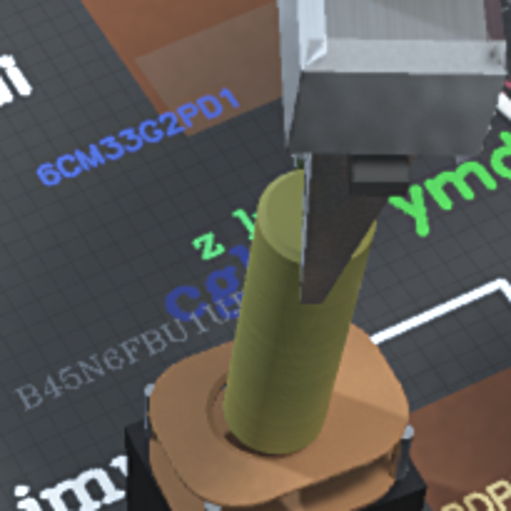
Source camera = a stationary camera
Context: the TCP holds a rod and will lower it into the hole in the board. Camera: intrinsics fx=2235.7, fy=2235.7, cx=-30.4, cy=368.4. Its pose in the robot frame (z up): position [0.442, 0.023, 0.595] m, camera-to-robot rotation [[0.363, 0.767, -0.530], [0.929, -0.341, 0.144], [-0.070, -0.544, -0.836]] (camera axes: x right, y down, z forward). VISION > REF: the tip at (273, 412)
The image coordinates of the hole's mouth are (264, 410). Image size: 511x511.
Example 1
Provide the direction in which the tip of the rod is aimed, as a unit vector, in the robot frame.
[-0.07, -0.04, -1.00]
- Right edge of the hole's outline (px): (316, 414)

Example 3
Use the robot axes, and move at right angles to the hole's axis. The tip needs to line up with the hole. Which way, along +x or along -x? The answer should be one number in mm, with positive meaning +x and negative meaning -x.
-2.9

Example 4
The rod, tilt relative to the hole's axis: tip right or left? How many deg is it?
Left, 3.7°

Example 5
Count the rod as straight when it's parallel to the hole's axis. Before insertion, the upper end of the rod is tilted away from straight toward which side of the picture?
Right

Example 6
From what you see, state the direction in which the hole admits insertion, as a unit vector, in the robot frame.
[0.00, 0.00, -1.00]
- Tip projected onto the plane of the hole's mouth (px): (273, 416)

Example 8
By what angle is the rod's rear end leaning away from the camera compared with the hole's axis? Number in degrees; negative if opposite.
-2.4

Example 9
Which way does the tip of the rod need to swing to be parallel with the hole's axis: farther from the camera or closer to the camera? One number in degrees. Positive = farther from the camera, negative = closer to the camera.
-2.4

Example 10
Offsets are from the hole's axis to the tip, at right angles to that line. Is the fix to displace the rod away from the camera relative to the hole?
Yes

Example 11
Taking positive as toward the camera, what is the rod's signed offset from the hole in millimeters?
+1.8 mm
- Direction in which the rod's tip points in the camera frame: [0.01, 0.50, 0.86]
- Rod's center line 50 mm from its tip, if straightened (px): (282, 311)
